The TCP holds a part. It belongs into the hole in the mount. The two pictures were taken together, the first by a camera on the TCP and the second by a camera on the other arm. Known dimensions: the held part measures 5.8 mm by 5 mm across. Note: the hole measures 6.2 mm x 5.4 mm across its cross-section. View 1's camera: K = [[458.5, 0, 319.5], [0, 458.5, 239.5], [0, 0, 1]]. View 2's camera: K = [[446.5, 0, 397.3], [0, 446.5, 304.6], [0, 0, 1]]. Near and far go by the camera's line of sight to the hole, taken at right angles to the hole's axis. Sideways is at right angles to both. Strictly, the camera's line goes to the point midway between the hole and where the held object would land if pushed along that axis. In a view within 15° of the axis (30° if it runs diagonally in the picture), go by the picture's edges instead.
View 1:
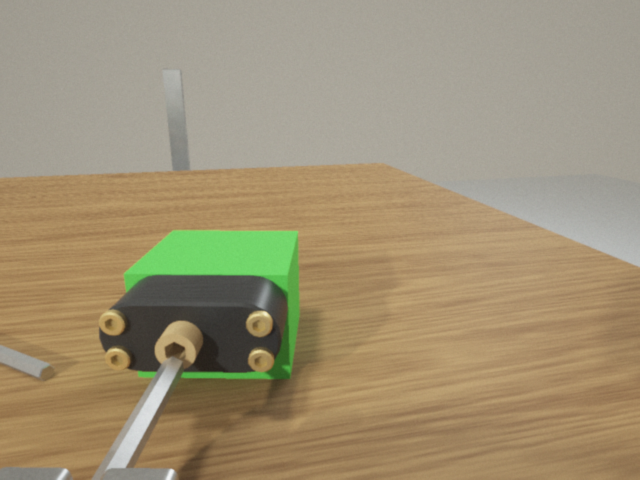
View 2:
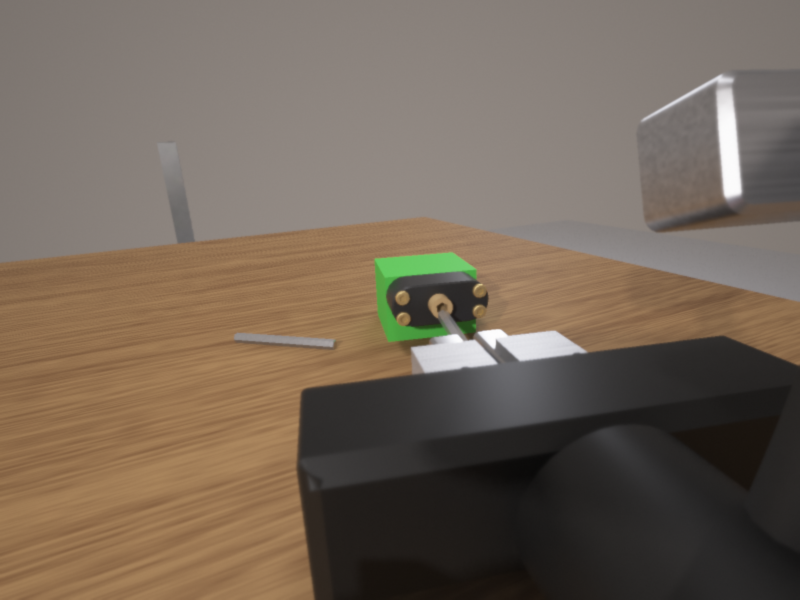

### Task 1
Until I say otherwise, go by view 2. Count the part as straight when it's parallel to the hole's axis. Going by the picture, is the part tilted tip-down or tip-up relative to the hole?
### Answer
tip-up
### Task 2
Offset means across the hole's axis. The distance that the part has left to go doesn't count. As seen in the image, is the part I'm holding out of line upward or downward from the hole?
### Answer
downward
